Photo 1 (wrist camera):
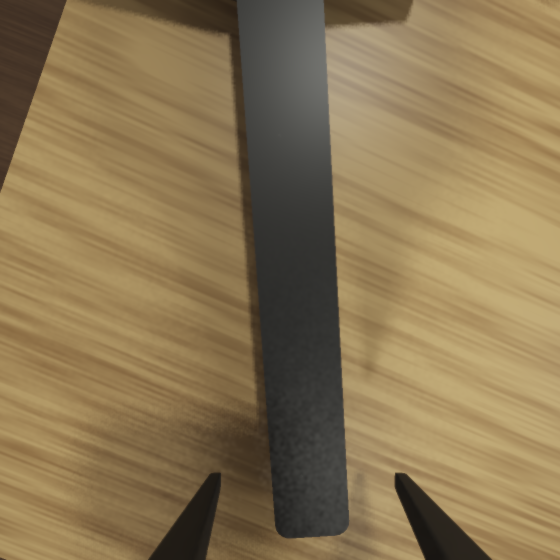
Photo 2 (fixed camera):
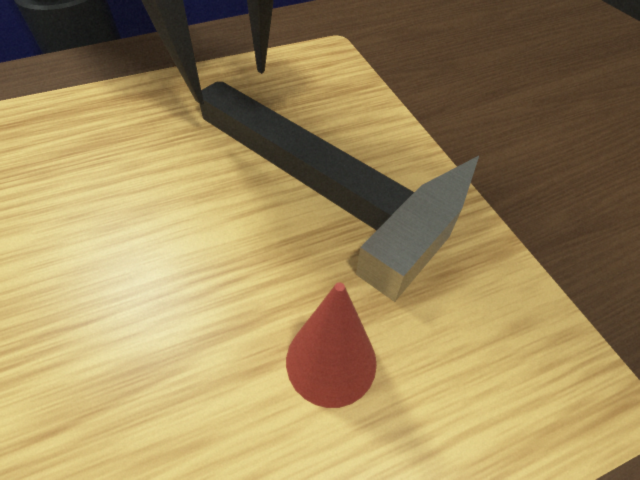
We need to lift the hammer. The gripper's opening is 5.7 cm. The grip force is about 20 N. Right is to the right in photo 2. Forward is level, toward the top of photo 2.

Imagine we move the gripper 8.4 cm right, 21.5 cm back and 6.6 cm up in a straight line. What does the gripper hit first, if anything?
Nothing
